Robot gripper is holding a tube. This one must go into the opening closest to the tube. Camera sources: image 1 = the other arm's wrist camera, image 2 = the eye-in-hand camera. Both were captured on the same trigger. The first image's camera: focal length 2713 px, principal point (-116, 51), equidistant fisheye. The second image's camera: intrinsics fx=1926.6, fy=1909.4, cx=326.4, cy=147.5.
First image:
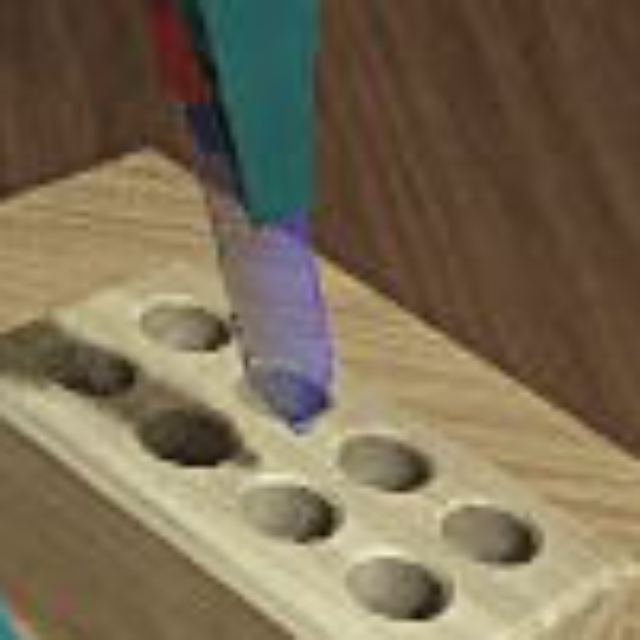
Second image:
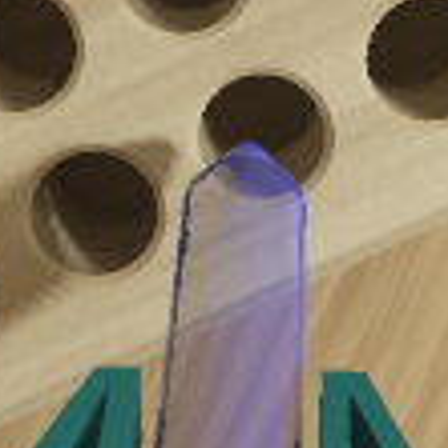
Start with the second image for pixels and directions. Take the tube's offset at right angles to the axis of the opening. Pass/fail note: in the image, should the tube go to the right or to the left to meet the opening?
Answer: To the right
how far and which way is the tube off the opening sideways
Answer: 1.3 mm left
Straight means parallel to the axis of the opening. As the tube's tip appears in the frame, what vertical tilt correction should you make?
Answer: Tip tilted down
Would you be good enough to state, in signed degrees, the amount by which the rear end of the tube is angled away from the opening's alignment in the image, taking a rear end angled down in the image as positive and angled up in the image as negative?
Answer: +21°
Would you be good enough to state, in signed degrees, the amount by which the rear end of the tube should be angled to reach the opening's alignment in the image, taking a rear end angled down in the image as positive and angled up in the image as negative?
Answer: -21°
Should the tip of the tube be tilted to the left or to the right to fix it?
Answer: The tip should be tilted to the left.
